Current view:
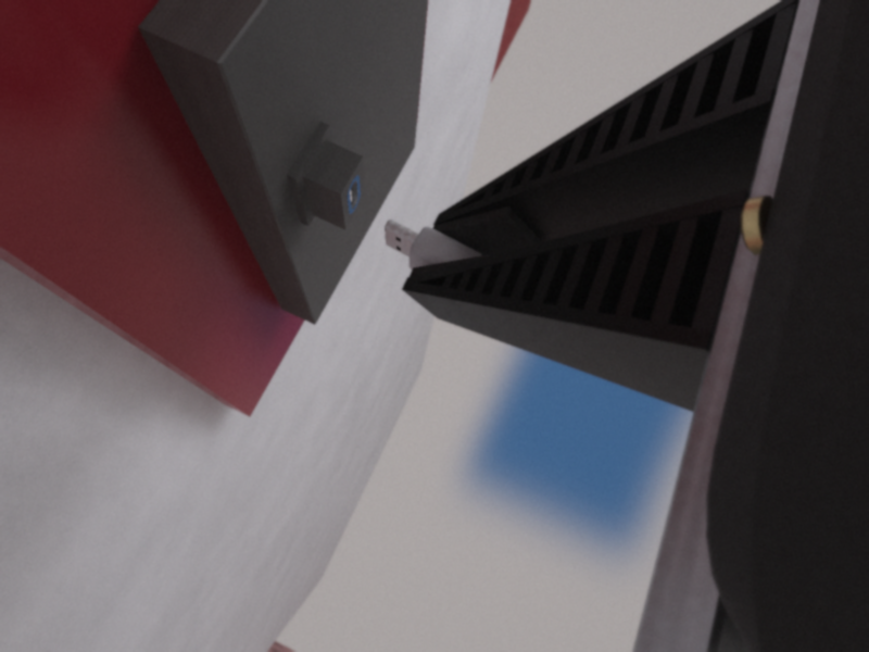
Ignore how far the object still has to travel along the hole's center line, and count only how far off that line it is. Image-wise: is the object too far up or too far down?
Too far down

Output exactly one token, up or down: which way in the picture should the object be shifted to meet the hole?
up

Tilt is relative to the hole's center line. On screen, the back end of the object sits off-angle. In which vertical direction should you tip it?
Up

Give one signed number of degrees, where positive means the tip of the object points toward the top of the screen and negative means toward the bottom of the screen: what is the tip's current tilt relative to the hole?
2.8

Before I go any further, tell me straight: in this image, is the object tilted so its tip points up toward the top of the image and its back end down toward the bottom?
Yes

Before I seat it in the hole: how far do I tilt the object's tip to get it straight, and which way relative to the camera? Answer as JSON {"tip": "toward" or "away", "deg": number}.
{"tip": "toward", "deg": 5.9}

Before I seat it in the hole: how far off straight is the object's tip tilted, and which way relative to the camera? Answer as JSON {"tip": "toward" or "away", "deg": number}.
{"tip": "away", "deg": 5.9}
